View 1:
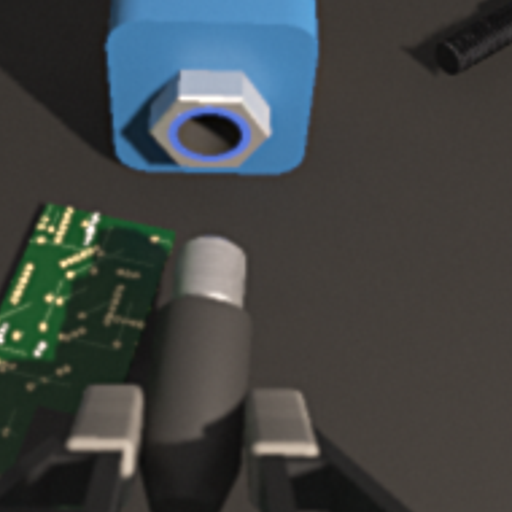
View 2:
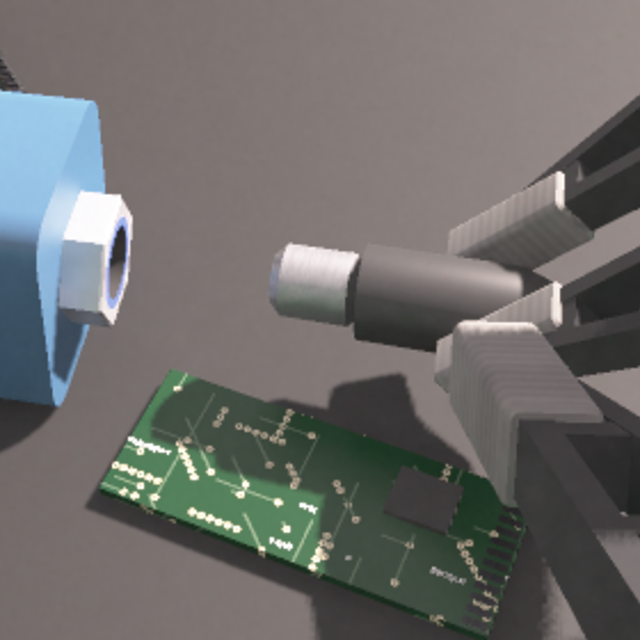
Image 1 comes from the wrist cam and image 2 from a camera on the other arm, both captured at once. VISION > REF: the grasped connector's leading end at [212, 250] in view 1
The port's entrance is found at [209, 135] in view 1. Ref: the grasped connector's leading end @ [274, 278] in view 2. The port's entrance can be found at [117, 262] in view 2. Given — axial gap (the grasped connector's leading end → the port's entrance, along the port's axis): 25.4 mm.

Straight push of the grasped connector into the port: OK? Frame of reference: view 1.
No. Tilt the grasped connector's back end 4° right and 2° farther from the camera, pivoting on its tip. Shift the grasped connector 0.9 mm left. Then guide it straight in.
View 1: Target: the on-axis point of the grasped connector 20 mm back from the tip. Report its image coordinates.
[200, 355]
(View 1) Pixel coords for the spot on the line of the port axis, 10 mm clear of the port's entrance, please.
[208, 178]
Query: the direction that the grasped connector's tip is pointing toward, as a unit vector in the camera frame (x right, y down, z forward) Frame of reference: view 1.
[0.08, -0.77, 0.64]
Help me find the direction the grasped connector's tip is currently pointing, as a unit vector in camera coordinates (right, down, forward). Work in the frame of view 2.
[-0.96, -0.11, 0.28]
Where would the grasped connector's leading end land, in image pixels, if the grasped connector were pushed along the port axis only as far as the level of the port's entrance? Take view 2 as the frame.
[118, 257]
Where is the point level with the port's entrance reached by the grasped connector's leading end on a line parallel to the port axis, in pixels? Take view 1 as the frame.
[214, 134]
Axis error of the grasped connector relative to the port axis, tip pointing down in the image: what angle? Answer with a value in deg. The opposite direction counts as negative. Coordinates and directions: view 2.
-1
